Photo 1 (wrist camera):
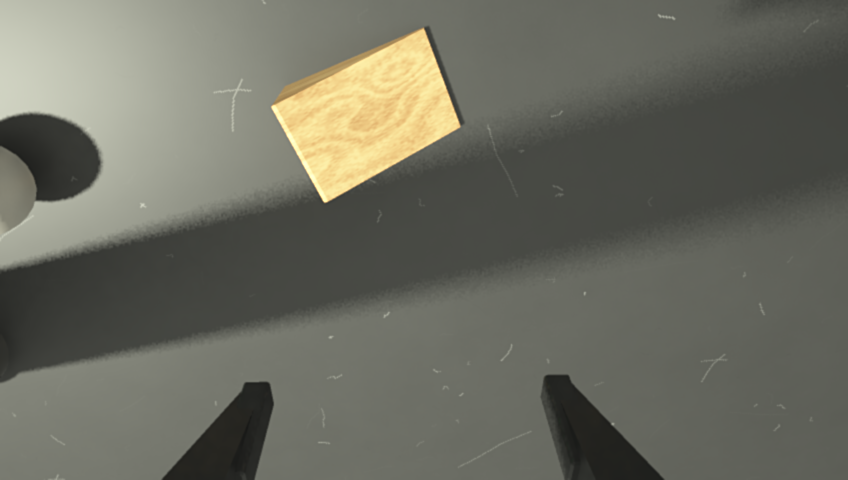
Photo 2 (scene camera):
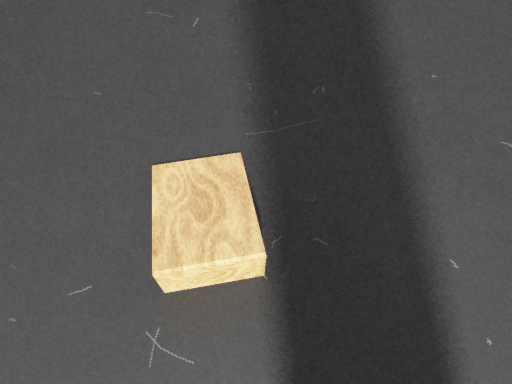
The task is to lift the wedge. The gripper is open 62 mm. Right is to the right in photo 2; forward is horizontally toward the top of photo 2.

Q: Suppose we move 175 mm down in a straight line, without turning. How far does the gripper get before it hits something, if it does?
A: About 166 mm
